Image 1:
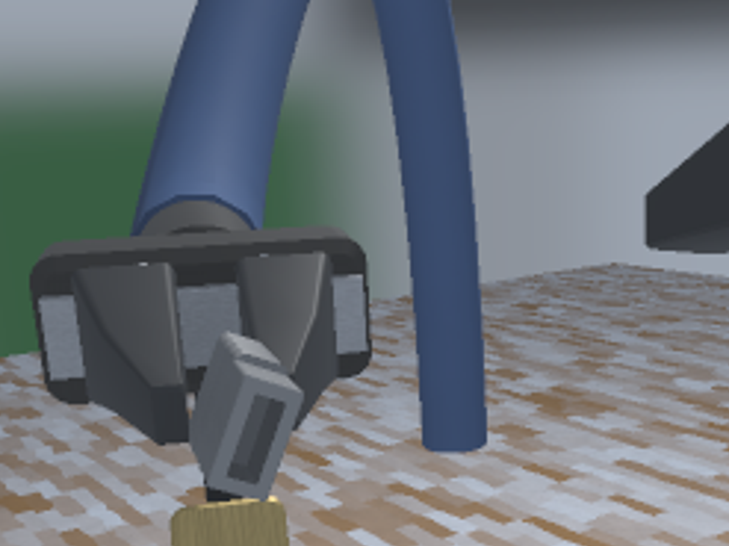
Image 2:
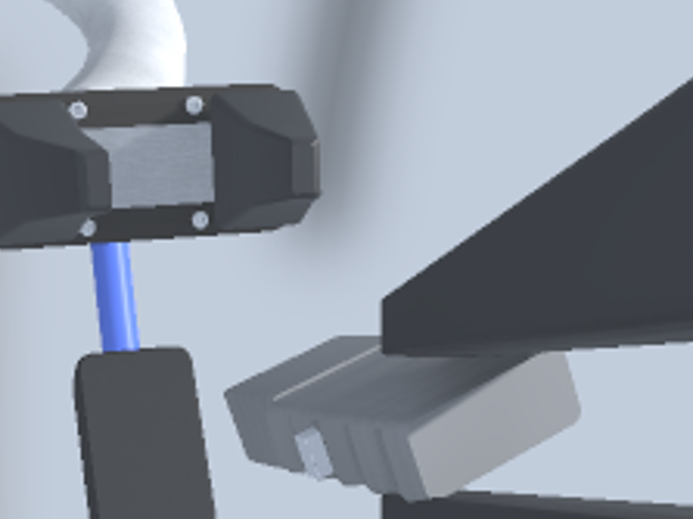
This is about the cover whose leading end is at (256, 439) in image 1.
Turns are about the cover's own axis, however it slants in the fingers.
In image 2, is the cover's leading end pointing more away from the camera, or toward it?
away
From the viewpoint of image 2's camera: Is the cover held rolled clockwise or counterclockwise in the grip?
counterclockwise
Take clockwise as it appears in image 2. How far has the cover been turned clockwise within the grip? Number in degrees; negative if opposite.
-24
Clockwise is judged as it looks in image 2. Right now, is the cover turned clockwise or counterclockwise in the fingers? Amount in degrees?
counterclockwise, 24 degrees
